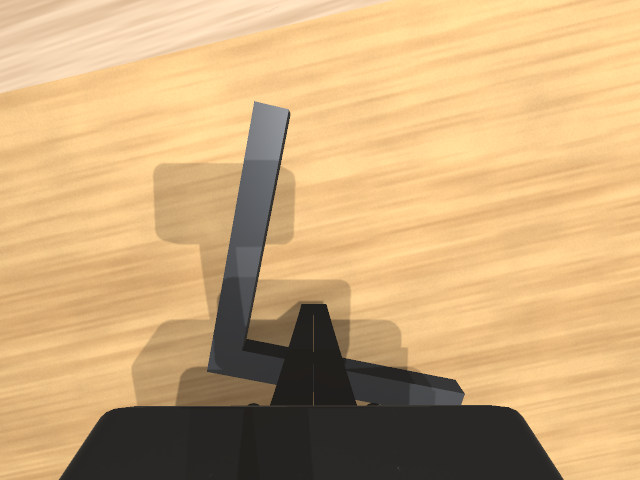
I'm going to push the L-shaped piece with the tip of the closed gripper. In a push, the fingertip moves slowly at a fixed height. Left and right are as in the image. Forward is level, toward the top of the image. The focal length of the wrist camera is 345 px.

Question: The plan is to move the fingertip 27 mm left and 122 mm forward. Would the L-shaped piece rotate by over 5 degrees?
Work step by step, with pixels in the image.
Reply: The push goes from [313, 314] to [251, 51].
In the image, it goes mostly up.
The center of mass is at [298, 311].
The push's line passes right of the center of mass.
Pushing up, right of the center of mass, turns it counterclockwise.
Answer: Yes.

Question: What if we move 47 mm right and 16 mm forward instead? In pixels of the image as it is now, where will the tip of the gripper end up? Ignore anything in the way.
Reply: [408, 283]
